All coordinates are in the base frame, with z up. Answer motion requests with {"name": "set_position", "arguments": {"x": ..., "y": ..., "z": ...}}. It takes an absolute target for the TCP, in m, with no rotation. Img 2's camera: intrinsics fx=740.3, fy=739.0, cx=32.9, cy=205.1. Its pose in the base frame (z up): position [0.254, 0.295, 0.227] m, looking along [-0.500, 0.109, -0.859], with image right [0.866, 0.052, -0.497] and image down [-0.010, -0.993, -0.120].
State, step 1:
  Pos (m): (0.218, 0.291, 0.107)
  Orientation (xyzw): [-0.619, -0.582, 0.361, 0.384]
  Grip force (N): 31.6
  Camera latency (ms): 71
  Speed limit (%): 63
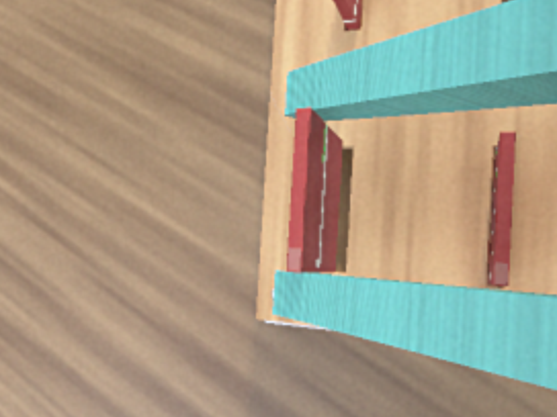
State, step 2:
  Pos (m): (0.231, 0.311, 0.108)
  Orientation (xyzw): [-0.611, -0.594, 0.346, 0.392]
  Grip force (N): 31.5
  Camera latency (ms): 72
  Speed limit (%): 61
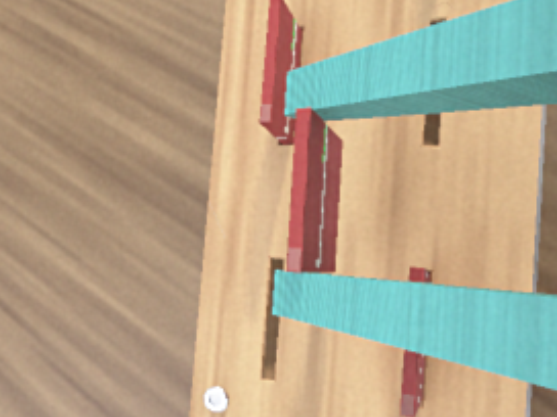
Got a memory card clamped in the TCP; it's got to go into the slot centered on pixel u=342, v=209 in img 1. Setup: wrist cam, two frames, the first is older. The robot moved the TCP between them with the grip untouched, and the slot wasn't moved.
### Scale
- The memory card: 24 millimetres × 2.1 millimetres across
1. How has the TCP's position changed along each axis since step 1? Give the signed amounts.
(0.013, 0.020, 0.001)

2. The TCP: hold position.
{"name": "set_position", "arguments": {"x": 0.231, "y": 0.311, "z": 0.108}}
